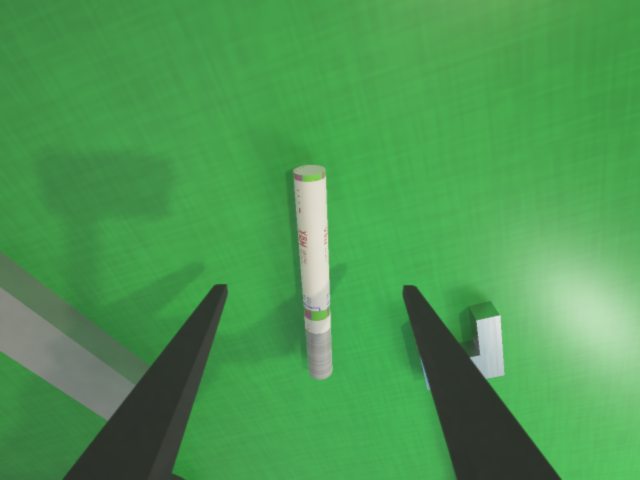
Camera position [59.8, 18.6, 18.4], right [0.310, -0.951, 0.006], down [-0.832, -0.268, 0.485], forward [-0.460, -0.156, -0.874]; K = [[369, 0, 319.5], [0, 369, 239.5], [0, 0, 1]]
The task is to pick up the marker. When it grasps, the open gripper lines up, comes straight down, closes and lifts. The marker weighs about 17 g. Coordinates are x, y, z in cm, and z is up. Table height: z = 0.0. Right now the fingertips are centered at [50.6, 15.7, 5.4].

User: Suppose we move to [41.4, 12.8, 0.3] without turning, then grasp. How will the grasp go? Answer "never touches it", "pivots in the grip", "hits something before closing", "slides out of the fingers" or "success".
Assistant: success
